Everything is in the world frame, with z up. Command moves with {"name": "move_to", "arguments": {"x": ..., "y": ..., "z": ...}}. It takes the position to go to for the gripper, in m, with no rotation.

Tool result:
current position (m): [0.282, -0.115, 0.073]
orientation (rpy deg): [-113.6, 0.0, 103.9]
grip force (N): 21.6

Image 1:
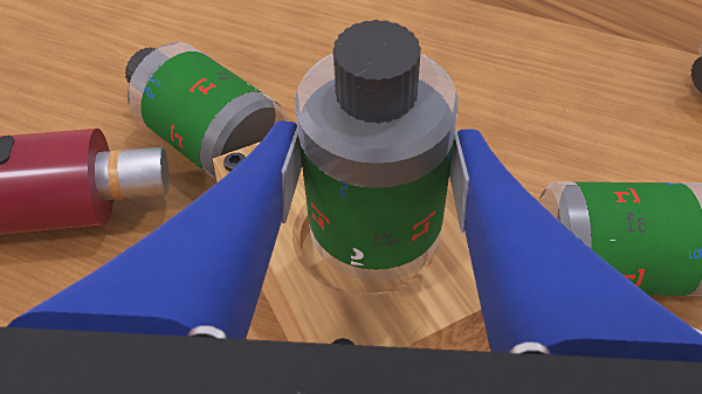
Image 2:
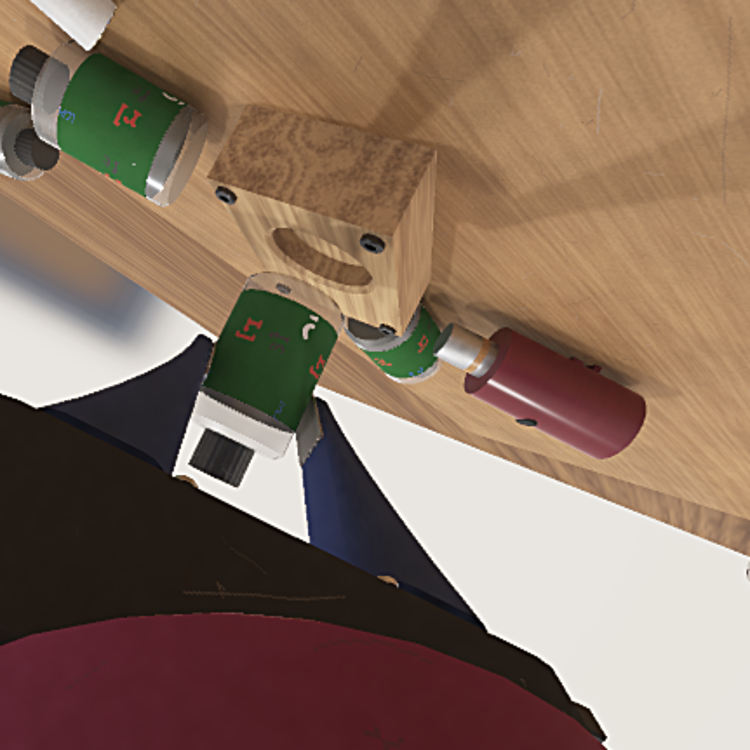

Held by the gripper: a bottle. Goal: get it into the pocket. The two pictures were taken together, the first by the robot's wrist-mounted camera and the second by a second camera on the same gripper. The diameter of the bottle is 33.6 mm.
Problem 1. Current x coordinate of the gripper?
0.282
